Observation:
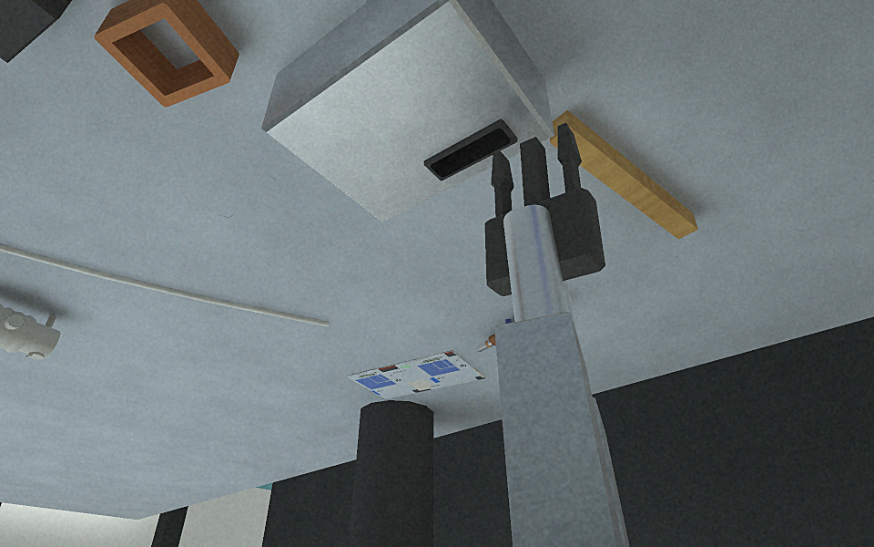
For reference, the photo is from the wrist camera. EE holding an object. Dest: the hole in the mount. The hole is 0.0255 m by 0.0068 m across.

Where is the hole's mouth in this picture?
(469,154)

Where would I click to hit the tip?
(532,144)

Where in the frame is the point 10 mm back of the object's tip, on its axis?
(534,173)

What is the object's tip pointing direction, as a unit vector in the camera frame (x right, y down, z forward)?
[0.02, -0.89, 0.46]

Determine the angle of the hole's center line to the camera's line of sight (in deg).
43.7

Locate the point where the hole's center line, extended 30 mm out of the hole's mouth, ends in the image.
(472,233)

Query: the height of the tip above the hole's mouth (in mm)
7

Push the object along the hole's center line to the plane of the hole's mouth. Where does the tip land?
(530,127)

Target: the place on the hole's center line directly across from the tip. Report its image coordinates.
(470,171)

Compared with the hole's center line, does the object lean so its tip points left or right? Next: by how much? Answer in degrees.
1.4 degrees right

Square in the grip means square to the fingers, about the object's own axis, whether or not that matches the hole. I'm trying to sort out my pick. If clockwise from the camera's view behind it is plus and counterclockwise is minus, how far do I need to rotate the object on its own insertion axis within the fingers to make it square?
14.4°

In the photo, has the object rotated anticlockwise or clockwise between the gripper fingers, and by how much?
It has rotated 14.4° anticlockwise between the fingers.

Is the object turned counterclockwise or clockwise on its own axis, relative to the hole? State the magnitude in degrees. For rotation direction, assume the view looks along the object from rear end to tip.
1.8 degrees clockwise

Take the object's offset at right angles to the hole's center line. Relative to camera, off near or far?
Near

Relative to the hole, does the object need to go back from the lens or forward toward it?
Back from the lens, 8 mm.

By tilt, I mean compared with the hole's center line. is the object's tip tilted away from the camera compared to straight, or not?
no

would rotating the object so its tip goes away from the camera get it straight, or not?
yes

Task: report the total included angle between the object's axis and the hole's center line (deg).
6.4
